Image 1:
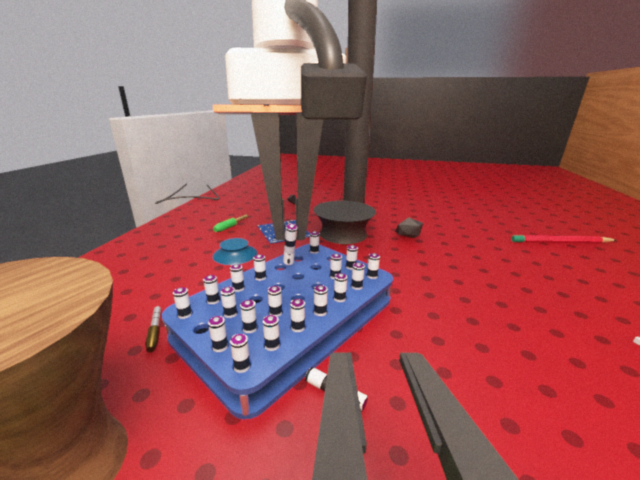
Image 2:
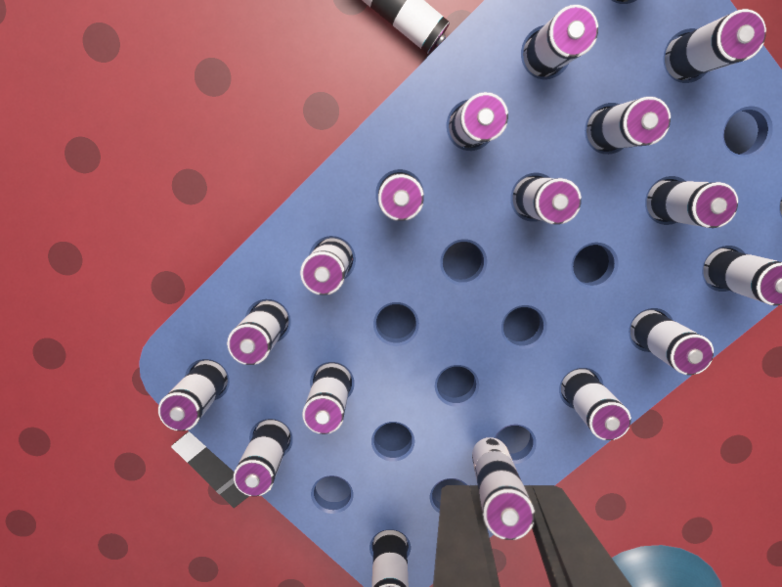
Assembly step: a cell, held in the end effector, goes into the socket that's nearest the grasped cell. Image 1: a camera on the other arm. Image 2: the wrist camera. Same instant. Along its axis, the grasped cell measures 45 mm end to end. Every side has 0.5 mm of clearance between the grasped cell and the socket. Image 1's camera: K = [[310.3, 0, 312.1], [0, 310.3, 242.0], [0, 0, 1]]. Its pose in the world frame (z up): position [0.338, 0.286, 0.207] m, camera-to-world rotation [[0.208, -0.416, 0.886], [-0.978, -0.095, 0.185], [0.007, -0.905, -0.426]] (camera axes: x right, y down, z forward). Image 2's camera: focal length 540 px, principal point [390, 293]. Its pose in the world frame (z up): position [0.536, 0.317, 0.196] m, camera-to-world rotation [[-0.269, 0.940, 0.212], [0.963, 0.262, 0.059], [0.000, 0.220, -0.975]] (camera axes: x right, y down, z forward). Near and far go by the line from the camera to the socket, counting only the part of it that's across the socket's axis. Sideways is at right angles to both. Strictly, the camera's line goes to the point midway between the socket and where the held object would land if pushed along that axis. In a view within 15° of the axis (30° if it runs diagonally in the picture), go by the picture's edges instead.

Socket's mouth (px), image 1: [280, 267]
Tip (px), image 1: [288, 261]
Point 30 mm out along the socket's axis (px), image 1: [279, 240]
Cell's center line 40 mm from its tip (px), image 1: [291, 230]
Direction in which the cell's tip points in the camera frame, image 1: [-0.11, 0.78, 0.62]
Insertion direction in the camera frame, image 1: [-0.01, 0.90, 0.43]
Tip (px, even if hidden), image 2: [490, 455]
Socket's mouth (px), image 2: [514, 444]
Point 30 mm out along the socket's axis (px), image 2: [541, 504]
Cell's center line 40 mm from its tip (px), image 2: [506, 508]
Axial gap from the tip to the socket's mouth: 6 mm
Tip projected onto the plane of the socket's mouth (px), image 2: [486, 444]
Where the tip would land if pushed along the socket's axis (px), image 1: [288, 266]
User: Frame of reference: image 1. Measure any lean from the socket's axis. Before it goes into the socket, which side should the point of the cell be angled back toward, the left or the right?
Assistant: It should be angled back toward the right.
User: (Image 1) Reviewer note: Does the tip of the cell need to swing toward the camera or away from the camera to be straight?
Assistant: The tip needs to swing 14° toward the camera.
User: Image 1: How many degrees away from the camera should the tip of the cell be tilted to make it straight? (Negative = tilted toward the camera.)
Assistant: -14°
